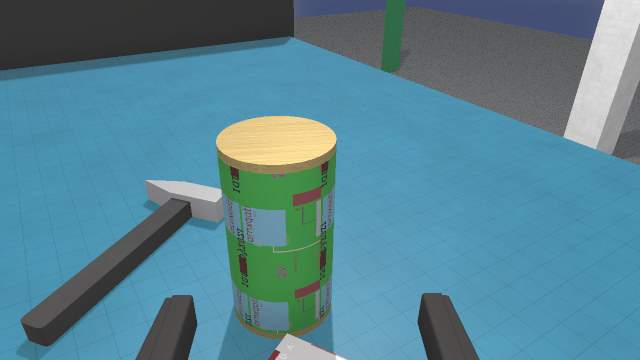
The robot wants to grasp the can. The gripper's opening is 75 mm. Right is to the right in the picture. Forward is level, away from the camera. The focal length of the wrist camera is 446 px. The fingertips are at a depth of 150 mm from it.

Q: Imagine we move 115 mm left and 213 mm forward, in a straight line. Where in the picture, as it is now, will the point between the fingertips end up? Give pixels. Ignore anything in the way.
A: (161, 97)

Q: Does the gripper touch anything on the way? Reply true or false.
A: true
